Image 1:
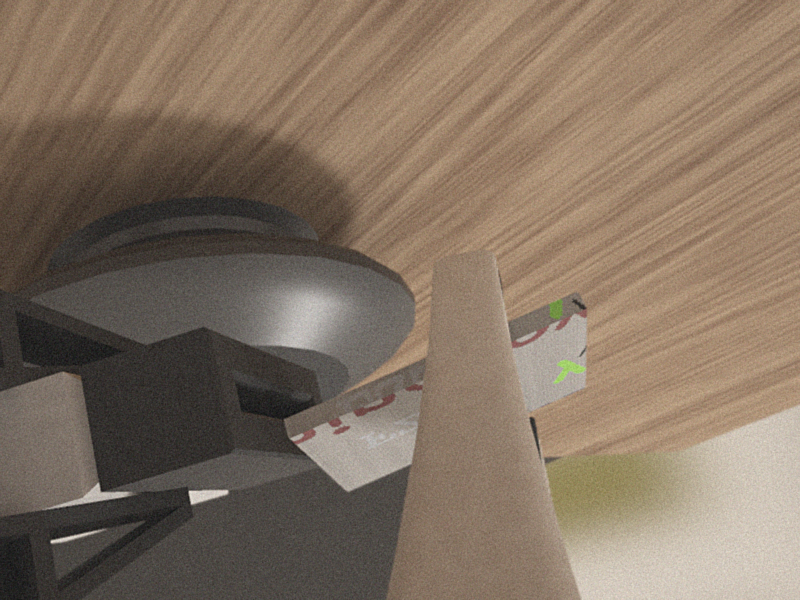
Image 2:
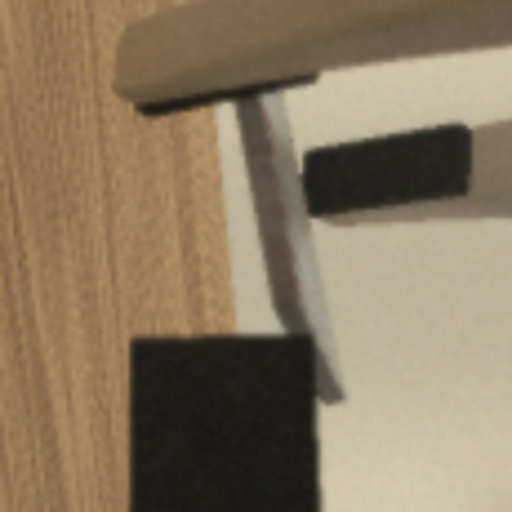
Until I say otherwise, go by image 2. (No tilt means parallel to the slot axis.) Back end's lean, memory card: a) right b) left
b
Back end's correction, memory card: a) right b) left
a
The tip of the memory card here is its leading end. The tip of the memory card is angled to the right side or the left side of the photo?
It is angled to the right side.
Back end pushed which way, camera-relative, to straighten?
Toward the camera.
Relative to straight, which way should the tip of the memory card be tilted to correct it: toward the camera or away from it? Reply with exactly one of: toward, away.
away
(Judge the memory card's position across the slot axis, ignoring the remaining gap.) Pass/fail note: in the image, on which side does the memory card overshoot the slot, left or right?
Right
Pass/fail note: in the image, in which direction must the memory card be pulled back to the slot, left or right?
Left
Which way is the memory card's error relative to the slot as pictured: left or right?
Right
